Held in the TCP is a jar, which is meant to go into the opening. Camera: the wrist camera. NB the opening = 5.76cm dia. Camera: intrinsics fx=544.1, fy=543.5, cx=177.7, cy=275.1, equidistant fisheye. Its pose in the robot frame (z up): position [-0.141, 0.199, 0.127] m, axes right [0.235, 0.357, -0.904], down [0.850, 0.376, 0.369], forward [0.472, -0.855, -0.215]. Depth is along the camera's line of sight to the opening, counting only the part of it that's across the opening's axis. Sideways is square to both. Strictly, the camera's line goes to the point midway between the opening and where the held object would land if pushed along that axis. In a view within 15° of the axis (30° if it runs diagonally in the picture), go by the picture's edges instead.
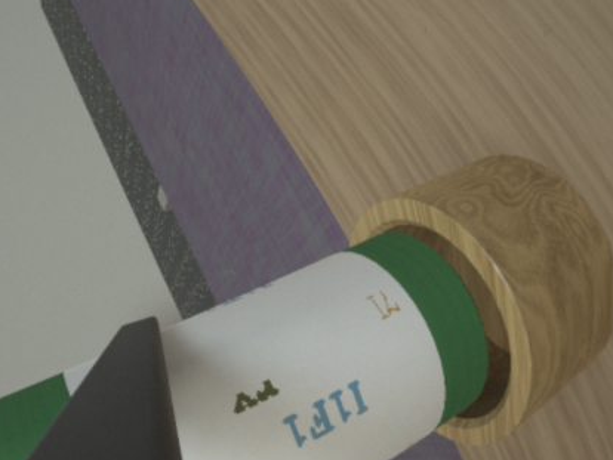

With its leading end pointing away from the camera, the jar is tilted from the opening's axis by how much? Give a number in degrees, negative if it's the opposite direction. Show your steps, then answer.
If it were straight, the jar would be seen about 56° from end-on
It's seen about 56° from end-on
Its back end leans 56 - 56 = 0°
Final answer: 0
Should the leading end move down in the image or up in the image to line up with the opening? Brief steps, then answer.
Leading end at (421, 321), opening at (426, 328)
Gap along the axis ≈ 0.3 mm
Pushed straight in, it lands at (422, 321)
Its miss has a component of 8.4 px up in the image
Scale that way ≈ 3.67 px/mm
Offset = 8.4 / 3.67 = 2.3 mm
Final answer: Down
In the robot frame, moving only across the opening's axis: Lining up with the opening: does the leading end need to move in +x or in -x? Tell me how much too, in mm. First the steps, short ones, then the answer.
Move down in the image ≈ 2.3 mm, along [0.69, 0.72, 0.00]
Move away from the camera ≈ -0.1 mm, along [0.72, -0.69, 0.00]
x: 2.3 × 0.69 + -0.1 × 0.72 = 1.5 mm
Final answer: +x, 1.5 mm
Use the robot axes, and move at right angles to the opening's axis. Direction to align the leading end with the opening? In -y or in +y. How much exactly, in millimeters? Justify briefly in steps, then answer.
Move down in the image ≈ 2.3 mm, along [0.69, 0.72, 0.00]
Move away from the camera ≈ -0.1 mm, along [0.72, -0.69, 0.00]
y: 2.3 × 0.72 + -0.1 × -0.69 = 1.7 mm
Final answer: +y, 1.7 mm
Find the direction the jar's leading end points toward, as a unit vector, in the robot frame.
[0.00, 0.00, -1.00]
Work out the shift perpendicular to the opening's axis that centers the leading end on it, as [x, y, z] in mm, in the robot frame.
[1.5, 1.7, 0.0]
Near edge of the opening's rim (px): (485, 293)
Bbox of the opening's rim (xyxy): [362, 227, 505, 422]
